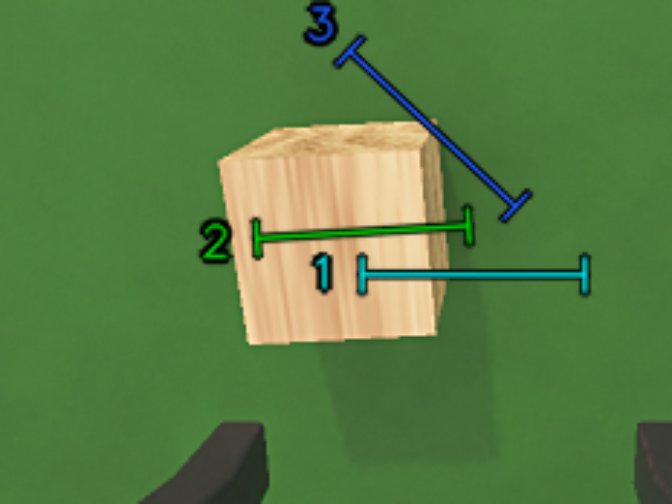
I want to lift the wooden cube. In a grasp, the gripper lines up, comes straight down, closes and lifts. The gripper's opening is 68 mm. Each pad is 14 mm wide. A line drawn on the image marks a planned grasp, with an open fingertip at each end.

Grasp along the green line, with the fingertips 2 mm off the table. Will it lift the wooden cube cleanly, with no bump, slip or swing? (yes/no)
yes
